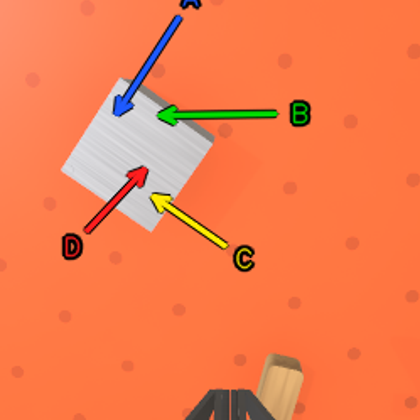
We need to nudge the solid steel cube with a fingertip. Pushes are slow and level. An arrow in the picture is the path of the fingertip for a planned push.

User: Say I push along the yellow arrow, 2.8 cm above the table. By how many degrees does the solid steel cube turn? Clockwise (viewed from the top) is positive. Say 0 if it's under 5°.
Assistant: 22

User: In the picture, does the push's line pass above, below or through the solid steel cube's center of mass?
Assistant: Below it

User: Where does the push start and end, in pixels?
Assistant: From (224, 245) to (154, 196)
